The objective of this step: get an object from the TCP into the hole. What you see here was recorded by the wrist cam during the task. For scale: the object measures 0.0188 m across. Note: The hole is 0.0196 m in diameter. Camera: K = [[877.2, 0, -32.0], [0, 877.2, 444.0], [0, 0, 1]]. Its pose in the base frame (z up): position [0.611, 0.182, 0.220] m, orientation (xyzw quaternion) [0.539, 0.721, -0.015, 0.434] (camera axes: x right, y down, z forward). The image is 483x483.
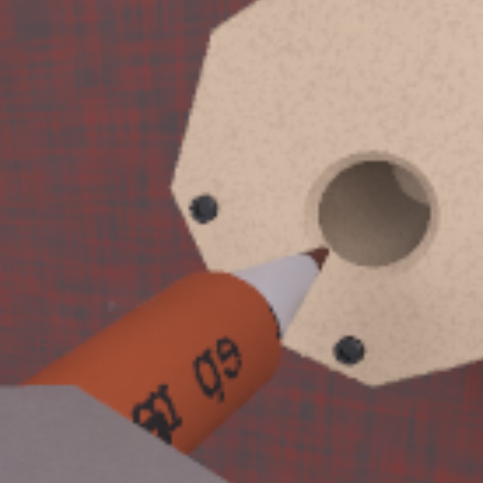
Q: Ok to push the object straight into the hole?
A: Yes. It's lined up and straight, so push it straight in.
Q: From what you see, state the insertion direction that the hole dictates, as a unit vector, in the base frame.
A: [0.00, 0.00, -1.00]
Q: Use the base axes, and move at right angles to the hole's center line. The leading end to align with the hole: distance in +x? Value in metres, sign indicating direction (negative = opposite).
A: 0.0003
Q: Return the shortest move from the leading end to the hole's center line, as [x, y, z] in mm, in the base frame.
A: [0.3, 0.0, 0.0]
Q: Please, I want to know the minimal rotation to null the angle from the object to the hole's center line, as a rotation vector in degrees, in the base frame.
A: [0, 0, 0]
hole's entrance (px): (368, 218)
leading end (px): (323, 252)
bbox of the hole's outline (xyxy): [314, 163, 426, 270]
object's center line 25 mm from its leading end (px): (256, 304)
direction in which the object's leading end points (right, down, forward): [0.65, -0.45, 0.62]
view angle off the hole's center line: 24°
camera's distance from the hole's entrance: 17.9 cm
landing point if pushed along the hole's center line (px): (368, 216)
